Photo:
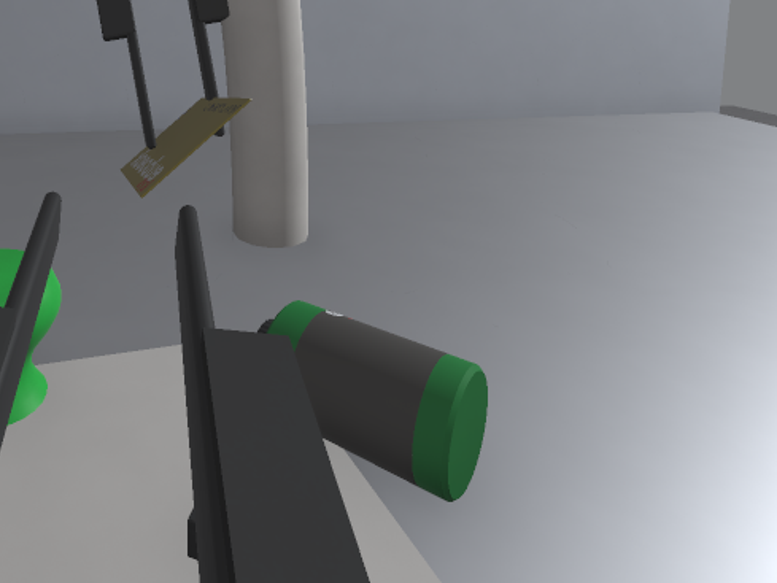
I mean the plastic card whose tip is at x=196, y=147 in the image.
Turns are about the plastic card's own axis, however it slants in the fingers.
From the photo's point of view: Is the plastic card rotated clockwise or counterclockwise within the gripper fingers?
counterclockwise
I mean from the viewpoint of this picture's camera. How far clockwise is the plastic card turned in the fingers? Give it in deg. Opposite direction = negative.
-30.9
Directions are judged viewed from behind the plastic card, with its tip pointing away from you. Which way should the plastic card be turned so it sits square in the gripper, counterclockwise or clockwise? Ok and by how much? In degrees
counterclockwise, 30.9 deg
